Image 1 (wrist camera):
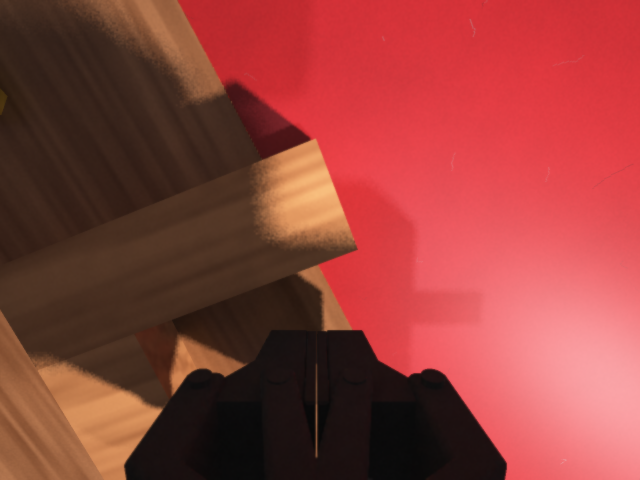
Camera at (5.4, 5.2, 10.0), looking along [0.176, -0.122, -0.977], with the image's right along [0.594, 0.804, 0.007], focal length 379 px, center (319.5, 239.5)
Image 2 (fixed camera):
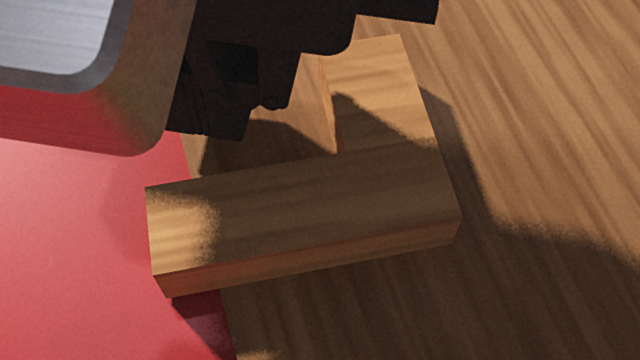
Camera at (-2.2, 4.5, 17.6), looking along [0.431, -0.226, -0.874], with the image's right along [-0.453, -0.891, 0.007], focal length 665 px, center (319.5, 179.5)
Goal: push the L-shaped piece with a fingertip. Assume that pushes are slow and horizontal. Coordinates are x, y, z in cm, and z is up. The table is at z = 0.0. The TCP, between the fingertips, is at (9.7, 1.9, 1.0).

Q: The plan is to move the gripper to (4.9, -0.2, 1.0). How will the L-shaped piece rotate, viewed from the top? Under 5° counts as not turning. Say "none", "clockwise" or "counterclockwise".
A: counterclockwise

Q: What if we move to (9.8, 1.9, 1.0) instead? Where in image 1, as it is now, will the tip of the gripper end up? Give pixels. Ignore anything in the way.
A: (317, 368)
